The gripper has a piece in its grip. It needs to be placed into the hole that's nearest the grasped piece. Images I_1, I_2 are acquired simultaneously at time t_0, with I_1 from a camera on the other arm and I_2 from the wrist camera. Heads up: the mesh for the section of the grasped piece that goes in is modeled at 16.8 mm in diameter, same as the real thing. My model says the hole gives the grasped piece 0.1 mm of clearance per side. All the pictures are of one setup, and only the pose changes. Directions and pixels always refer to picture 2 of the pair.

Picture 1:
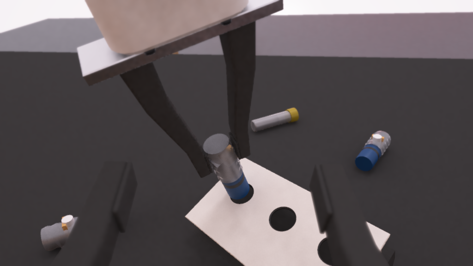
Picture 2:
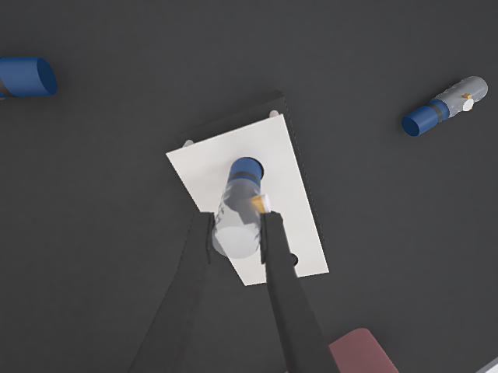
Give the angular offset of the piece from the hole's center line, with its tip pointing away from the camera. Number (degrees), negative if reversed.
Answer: -1.0
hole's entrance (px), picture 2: (247, 171)

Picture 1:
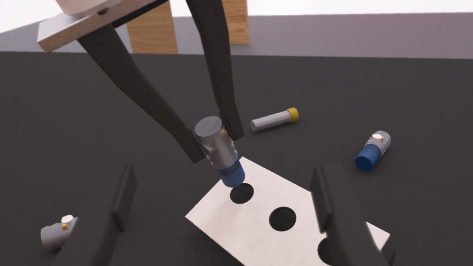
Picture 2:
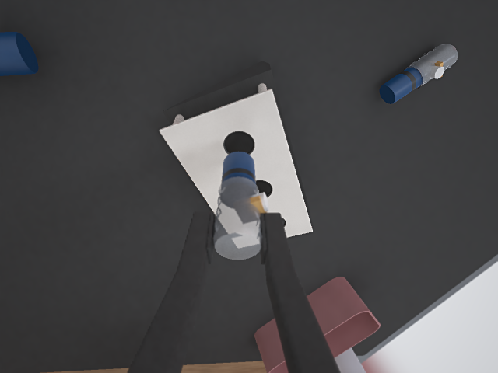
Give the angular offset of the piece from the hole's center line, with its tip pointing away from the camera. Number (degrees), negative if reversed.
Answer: 0.0
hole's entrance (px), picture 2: (239, 145)

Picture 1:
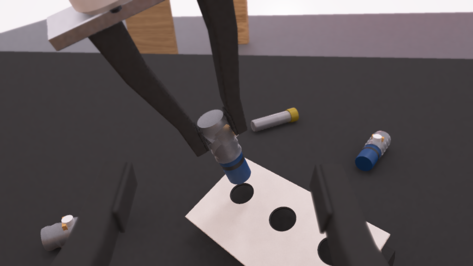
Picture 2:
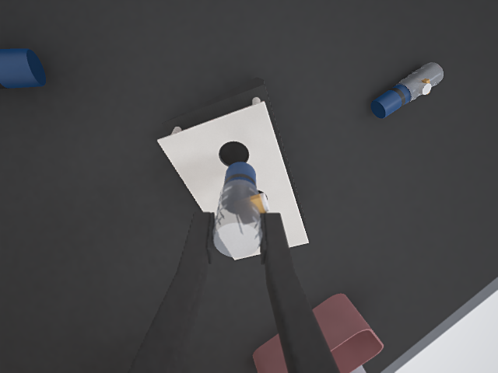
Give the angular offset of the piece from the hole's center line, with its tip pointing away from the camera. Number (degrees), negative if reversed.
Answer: 6.8
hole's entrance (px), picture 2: (234, 155)

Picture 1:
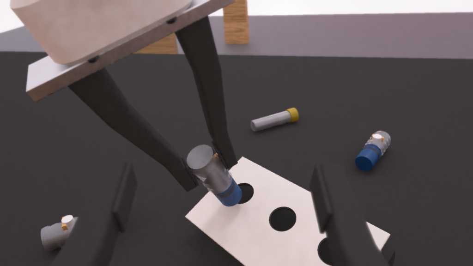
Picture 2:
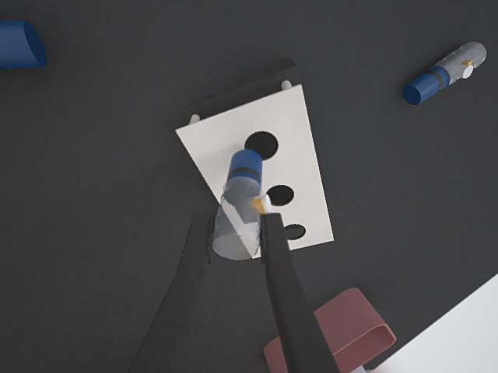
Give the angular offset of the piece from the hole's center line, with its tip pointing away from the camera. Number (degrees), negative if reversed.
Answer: -3.7
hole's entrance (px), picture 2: (261, 146)

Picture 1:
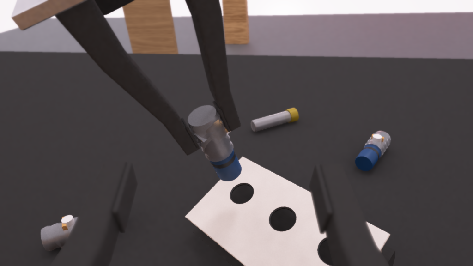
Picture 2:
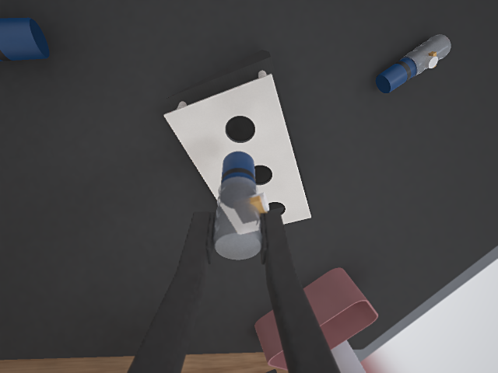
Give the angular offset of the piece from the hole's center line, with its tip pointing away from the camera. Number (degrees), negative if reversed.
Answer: -0.1
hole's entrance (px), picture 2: (240, 129)
